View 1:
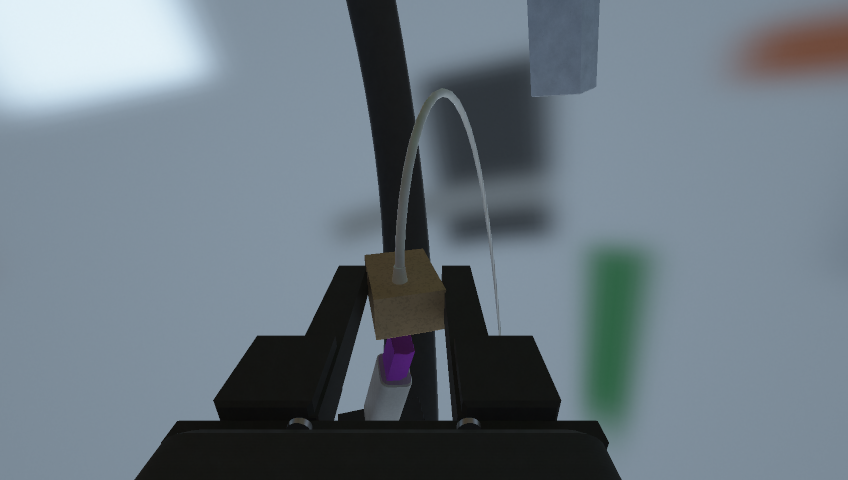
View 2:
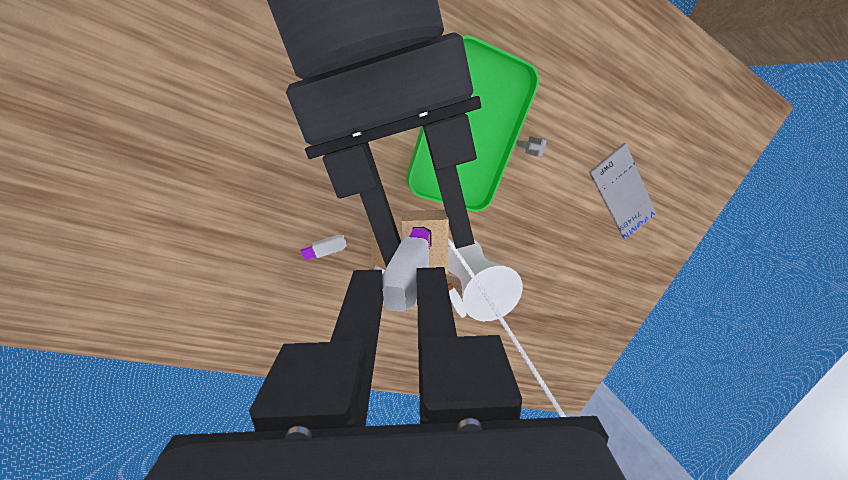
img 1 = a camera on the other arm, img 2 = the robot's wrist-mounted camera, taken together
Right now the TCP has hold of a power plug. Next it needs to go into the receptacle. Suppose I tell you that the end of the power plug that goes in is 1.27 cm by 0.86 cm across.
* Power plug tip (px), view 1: (402, 342)
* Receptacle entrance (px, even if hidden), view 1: (400, 321)
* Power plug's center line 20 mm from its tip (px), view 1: (391, 377)
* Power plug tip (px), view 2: (422, 239)
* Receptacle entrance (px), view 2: (422, 238)
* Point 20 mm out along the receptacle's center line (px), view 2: (423, 254)
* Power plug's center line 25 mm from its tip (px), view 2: (410, 263)
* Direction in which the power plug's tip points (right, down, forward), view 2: [0.21, -0.46, 0.87]
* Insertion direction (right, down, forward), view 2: [-0.03, -0.40, 0.92]
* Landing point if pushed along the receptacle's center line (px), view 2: (421, 233)
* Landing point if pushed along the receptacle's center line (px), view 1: (402, 326)

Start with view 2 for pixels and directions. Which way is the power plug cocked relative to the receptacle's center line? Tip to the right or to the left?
Right

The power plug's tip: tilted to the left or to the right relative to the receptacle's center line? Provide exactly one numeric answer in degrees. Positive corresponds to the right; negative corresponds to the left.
+14

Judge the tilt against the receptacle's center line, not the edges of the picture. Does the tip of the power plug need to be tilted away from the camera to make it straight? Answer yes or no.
yes

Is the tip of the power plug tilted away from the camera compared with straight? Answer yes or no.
no

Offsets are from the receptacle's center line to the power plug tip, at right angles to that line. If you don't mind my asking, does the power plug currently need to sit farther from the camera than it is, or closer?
farther

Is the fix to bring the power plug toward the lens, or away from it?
Away from the lens, 3.0 mm.

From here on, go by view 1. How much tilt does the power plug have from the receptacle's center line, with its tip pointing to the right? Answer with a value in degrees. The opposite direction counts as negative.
+14

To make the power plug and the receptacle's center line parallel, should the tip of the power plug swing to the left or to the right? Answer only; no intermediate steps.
Left

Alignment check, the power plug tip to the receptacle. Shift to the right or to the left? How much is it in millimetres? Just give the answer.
Left, 0.4 mm
